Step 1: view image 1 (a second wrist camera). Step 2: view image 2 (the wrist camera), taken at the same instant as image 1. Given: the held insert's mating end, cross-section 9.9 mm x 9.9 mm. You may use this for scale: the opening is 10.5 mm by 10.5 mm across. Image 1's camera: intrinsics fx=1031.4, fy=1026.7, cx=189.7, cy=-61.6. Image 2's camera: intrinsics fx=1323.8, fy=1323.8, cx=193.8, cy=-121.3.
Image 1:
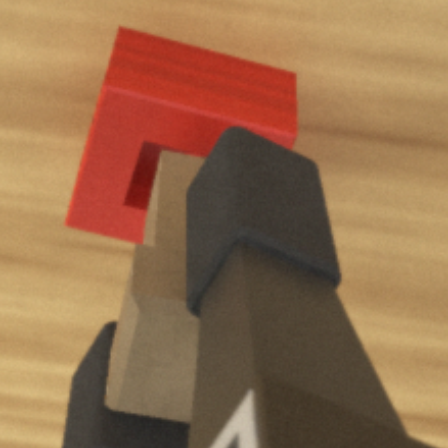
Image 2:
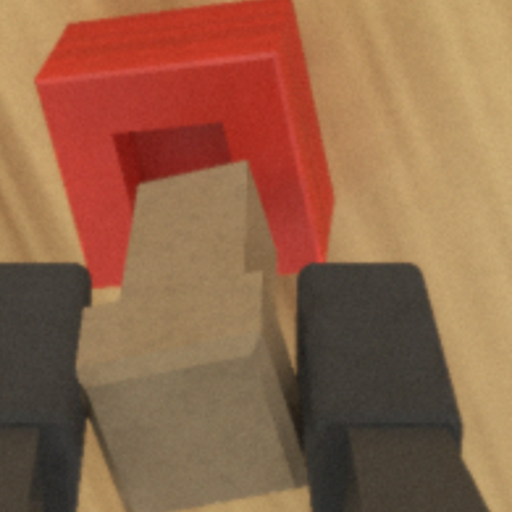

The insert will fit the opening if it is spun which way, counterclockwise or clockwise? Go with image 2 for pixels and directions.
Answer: clockwise
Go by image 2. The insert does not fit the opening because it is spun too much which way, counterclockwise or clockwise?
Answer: counterclockwise
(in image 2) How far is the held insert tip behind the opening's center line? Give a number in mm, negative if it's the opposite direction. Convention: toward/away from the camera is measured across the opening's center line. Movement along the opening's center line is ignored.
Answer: 0.3
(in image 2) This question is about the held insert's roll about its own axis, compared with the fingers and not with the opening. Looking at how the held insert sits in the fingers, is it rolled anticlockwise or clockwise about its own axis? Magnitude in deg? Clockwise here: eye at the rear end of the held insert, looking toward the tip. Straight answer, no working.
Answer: 16° anticlockwise
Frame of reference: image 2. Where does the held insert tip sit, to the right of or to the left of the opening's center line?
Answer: Right
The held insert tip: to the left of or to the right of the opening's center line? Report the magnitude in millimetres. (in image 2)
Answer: 3.6 mm right
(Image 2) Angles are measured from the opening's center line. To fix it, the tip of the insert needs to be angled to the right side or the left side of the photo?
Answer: It needs to be angled to the right side.
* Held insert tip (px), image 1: (196, 193)
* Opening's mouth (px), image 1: (176, 184)
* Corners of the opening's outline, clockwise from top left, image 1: (143, 140), (231, 162), (207, 226), (122, 205)
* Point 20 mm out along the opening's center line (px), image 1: (158, 320)
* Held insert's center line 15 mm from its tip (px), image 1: (194, 285)
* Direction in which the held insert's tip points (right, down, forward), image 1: [0.02, -0.38, 0.92]
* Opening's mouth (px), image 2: (179, 178)
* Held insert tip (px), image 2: (208, 219)
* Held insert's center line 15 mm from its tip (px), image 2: (199, 331)
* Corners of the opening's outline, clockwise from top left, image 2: (111, 133), (222, 121), (246, 222), (137, 232)
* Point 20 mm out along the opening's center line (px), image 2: (130, 318)
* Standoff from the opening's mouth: 4.1 mm
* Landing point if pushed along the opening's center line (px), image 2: (215, 194)
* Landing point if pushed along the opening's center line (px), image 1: (198, 169)
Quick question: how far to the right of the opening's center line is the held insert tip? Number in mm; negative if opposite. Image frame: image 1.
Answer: 2.5
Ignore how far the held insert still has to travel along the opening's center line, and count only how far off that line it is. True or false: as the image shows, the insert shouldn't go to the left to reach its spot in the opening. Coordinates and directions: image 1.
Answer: False
